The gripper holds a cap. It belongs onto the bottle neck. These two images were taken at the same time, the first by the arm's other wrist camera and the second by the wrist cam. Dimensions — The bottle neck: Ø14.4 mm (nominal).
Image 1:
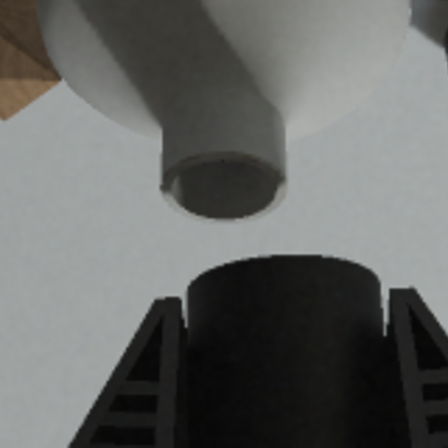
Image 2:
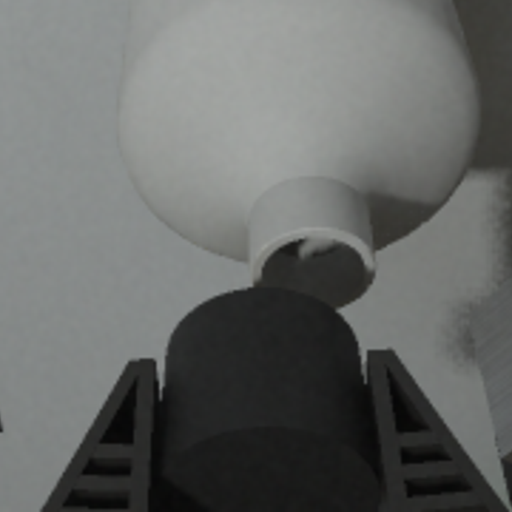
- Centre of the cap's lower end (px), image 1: (283, 288)
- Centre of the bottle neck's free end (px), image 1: (224, 191)
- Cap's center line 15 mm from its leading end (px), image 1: (290, 420)
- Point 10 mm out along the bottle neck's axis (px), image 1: (224, 263)
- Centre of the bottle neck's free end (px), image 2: (313, 273)
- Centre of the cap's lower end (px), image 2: (262, 360)
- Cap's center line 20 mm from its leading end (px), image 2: (266, 488)
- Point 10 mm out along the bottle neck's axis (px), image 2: (319, 336)
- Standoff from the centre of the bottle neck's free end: 13.4 mm
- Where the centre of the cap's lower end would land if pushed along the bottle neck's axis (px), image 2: (259, 274)
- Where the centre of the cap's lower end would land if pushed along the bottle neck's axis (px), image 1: (278, 190)
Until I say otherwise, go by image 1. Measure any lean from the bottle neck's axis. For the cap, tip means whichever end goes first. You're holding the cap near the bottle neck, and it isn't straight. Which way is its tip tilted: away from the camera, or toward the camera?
toward
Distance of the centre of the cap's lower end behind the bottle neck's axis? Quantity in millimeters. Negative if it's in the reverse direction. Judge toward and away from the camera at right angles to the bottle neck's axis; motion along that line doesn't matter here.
0.1
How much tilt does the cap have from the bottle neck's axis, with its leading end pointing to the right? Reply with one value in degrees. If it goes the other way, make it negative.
-1
